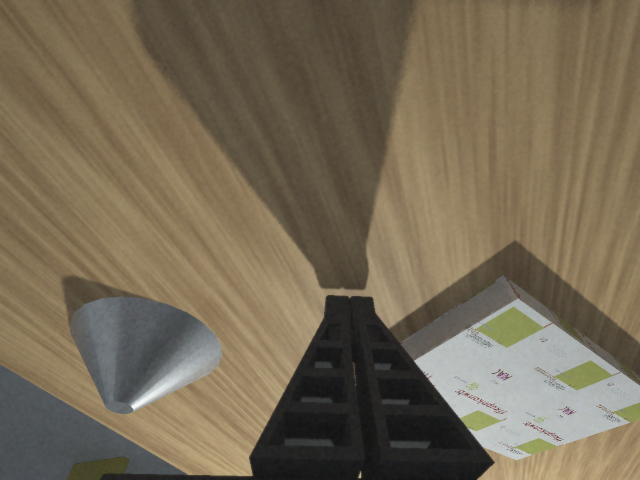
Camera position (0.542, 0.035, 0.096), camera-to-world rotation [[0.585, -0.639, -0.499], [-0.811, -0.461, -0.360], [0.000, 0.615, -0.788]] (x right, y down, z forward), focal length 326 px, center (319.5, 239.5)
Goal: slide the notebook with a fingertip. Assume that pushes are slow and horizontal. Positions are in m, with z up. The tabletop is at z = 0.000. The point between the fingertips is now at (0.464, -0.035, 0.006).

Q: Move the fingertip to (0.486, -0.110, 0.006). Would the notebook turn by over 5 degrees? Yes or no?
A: Yes
